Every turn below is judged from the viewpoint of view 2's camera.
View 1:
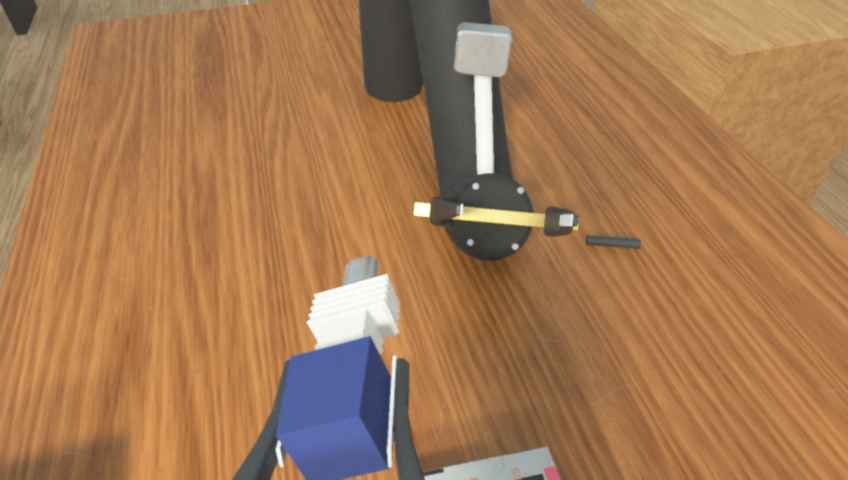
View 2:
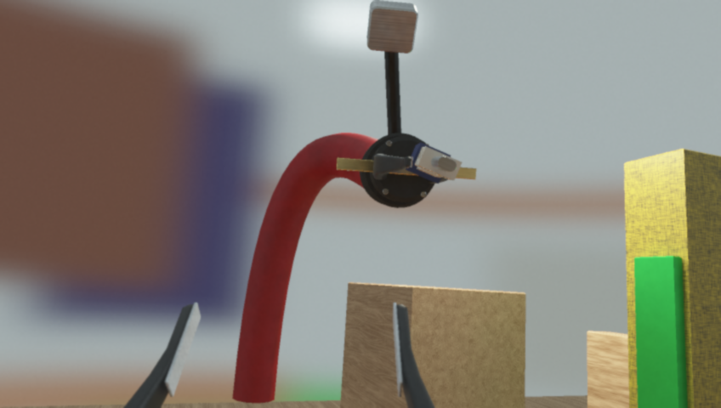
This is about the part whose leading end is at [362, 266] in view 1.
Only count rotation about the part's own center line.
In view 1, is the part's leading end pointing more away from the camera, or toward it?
away

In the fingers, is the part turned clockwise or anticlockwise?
clockwise
